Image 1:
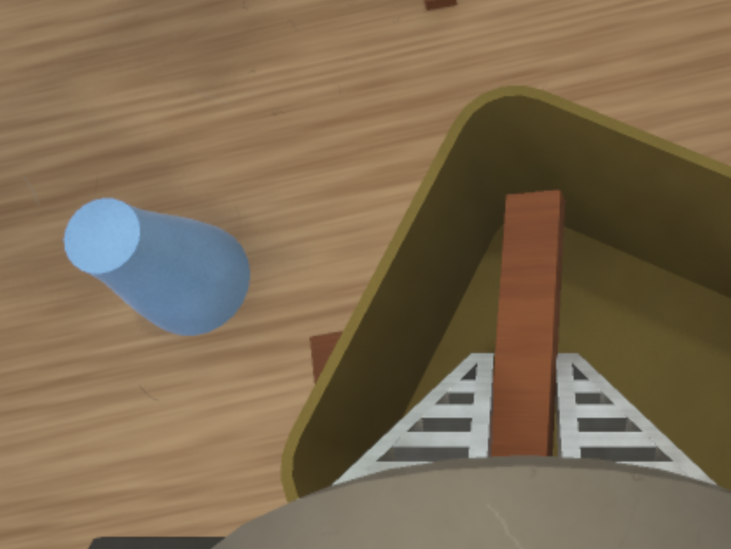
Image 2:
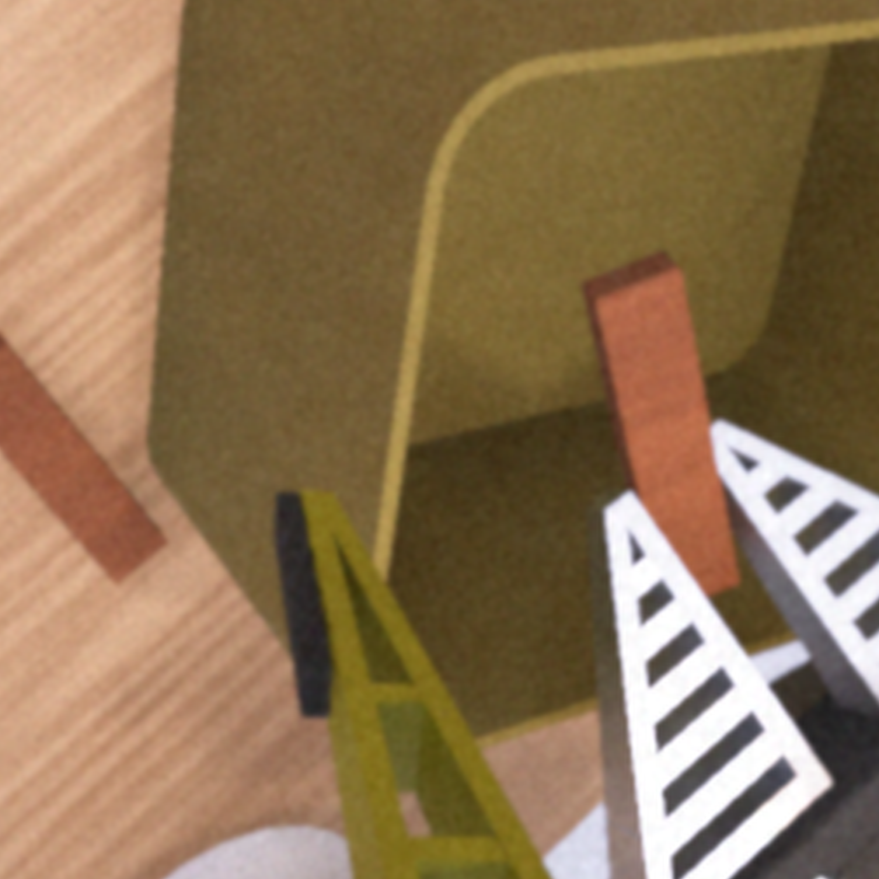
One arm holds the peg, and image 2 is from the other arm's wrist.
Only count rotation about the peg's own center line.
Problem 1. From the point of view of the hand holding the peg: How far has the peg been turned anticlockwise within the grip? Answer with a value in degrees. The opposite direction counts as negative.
17
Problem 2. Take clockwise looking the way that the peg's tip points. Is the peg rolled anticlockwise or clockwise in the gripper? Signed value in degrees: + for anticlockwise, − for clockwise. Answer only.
17
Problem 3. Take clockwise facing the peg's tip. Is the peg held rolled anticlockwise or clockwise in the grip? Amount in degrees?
17° clockwise
